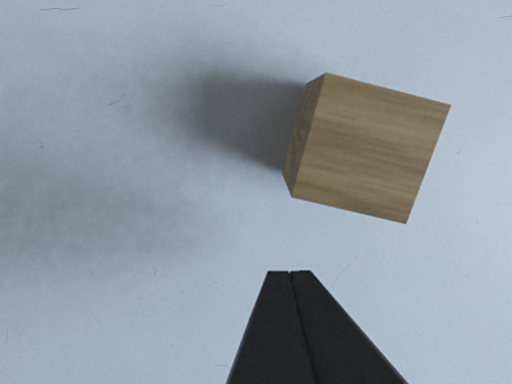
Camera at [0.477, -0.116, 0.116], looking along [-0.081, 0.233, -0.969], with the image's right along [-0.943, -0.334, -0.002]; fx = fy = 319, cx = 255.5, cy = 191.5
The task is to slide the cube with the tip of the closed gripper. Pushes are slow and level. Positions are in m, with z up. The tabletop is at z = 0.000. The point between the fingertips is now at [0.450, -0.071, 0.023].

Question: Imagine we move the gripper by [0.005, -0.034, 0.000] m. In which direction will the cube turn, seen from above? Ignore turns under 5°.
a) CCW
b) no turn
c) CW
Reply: c

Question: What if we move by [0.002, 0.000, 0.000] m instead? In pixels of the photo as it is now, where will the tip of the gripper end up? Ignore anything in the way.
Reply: [282, 274]

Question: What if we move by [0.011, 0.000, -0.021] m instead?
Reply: [257, 241]
